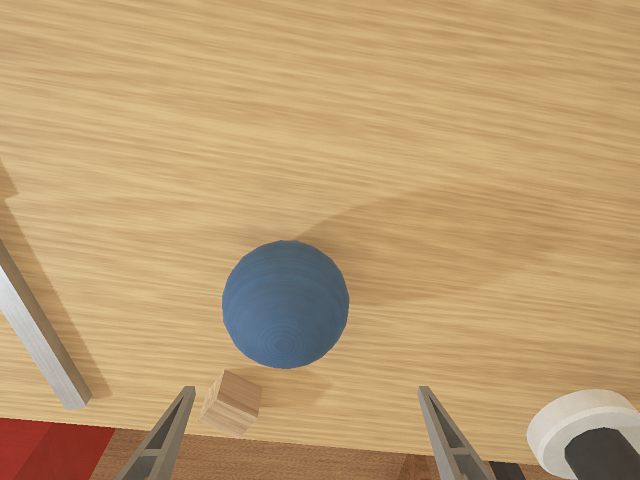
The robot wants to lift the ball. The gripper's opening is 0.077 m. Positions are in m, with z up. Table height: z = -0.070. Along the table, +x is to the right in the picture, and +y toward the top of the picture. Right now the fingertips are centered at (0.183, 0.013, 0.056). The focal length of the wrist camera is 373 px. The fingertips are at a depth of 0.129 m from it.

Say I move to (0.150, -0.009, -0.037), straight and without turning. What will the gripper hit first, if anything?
The ball

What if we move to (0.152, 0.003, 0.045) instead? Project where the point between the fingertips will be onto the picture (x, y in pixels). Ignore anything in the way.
(227, 387)
